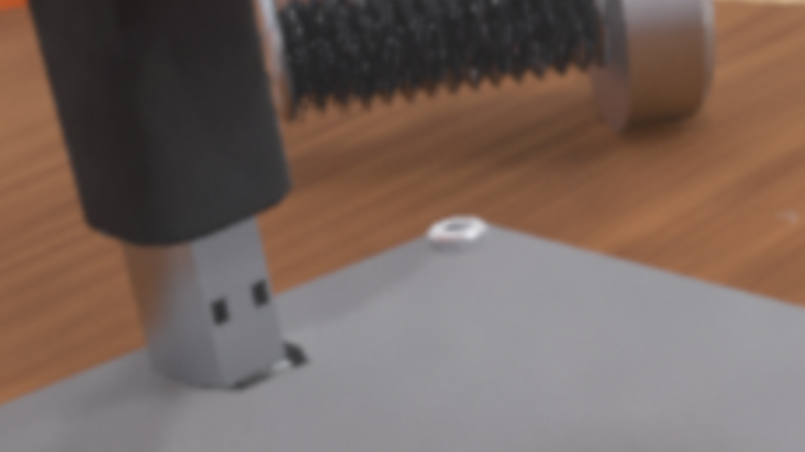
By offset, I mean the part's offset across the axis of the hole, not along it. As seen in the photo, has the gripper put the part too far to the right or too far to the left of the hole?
It has put it too far to the left.
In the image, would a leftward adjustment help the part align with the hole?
No
